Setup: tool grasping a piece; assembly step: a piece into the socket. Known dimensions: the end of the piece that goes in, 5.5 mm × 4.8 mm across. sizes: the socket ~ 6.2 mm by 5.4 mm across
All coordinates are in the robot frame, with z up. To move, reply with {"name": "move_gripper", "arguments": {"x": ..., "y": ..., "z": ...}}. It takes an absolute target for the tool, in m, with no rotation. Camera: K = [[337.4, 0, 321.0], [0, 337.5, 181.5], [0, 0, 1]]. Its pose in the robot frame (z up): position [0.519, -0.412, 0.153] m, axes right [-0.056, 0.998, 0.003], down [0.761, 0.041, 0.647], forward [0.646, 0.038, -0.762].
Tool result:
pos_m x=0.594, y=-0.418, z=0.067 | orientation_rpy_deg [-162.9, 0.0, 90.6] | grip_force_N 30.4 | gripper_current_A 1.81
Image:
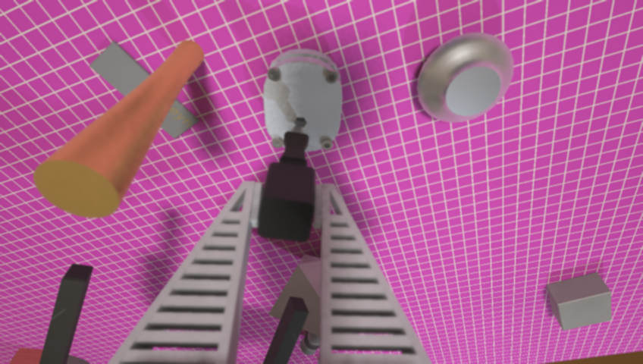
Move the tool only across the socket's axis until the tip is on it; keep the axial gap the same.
{"name": "move_gripper", "arguments": {"x": 0.592, "y": -0.417, "z": 0.067}}
